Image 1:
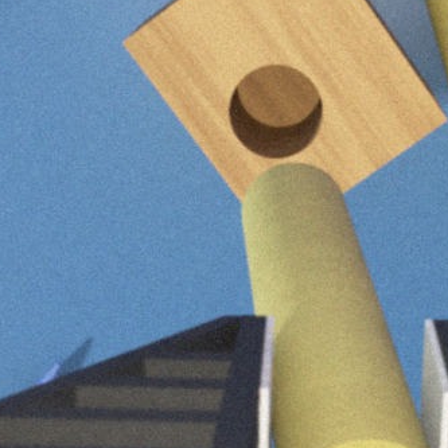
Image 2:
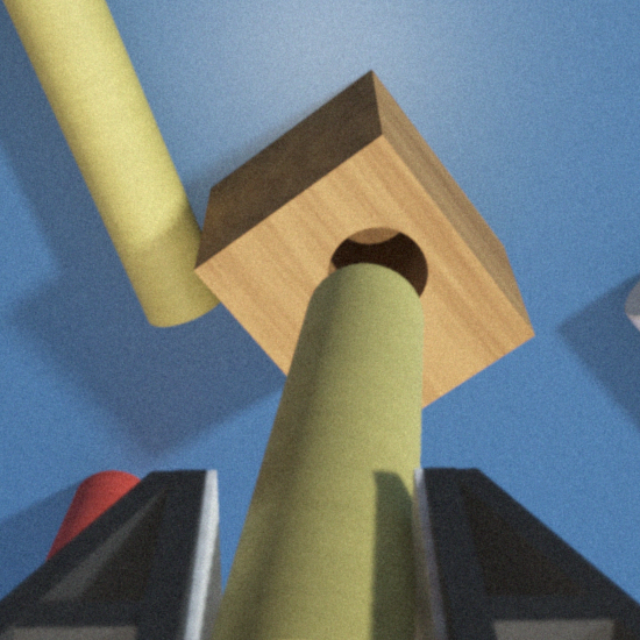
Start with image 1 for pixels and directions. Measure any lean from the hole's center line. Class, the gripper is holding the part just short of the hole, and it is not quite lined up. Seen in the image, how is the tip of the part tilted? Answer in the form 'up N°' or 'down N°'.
up 6.4°

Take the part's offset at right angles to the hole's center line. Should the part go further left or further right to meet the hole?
left

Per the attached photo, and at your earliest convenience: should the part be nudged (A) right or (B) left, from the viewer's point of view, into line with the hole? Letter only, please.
B

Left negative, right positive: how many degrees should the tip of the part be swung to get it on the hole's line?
5.1°

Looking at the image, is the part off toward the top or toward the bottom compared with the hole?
It's off toward the bottom of the image.

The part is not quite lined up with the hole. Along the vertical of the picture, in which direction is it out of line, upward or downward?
Downward

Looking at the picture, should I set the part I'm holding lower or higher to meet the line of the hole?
higher
